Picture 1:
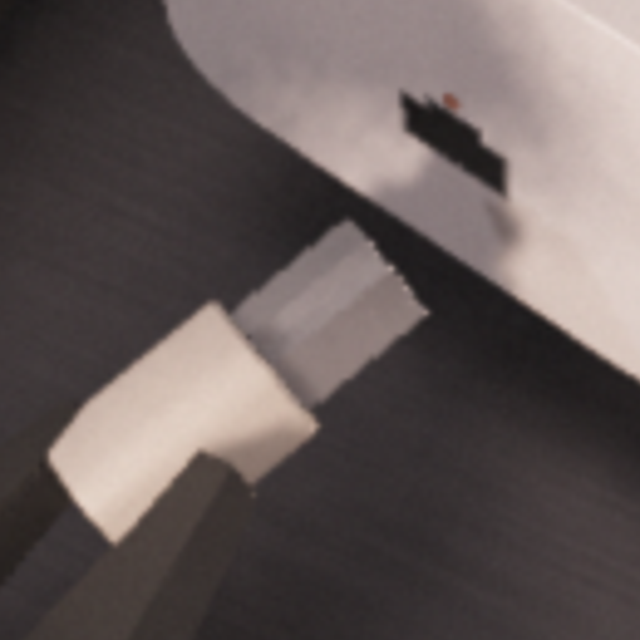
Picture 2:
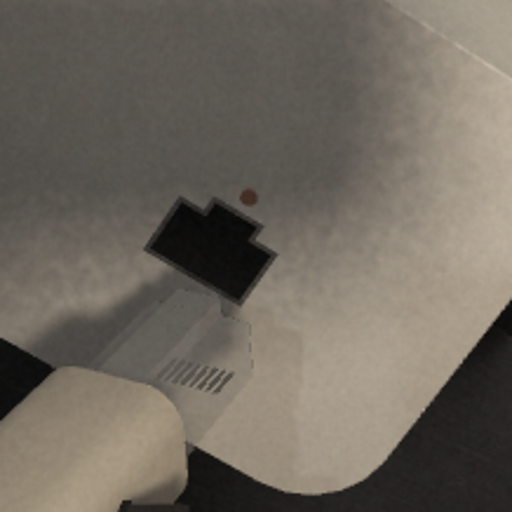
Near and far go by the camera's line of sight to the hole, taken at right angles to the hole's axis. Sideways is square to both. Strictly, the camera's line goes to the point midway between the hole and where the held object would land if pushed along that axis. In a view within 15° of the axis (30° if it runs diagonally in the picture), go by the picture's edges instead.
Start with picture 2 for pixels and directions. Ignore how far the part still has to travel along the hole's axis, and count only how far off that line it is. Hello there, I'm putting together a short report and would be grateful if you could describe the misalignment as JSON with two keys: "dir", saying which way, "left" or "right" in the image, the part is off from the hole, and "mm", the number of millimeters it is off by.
{"dir": "right", "mm": 2.8}
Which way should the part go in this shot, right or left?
It should go left.
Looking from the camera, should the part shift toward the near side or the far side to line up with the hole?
Near side
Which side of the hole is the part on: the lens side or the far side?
the far side
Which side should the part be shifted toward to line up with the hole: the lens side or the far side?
the lens side
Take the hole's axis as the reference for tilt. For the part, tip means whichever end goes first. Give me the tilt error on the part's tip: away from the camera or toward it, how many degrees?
Toward the camera, 9°
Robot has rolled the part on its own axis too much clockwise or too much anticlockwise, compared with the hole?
anticlockwise
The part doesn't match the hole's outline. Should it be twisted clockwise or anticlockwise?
clockwise
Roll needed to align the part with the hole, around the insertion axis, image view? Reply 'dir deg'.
cw 34
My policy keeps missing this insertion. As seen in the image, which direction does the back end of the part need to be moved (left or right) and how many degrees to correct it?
Right, 17 degrees
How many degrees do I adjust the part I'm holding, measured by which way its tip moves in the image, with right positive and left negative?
-17°
